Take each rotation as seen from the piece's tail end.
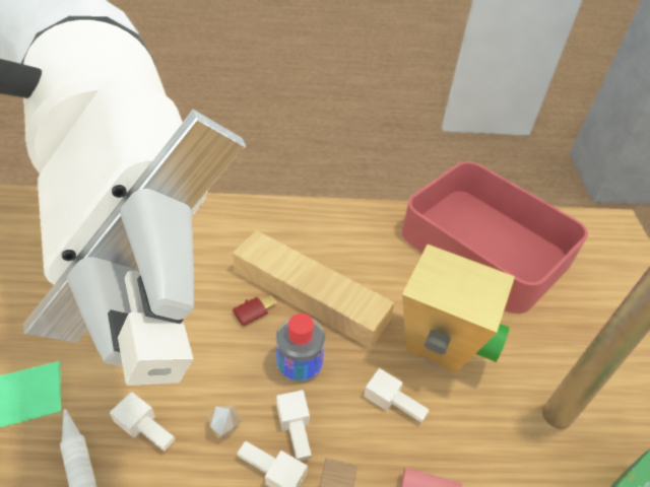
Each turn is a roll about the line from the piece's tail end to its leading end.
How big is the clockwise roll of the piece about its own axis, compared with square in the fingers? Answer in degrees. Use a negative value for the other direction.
16
